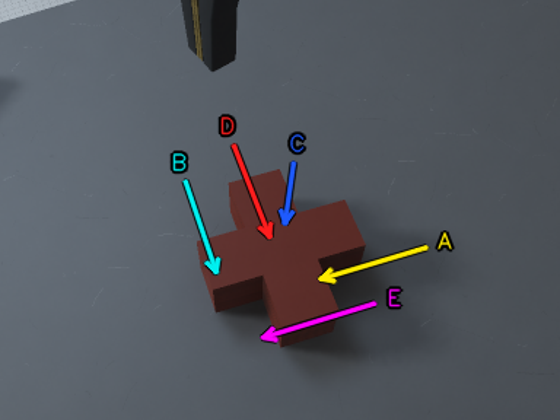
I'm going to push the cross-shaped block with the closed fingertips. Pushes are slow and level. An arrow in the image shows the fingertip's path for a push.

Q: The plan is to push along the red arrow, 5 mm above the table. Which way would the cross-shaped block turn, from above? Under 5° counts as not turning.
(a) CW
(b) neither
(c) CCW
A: b
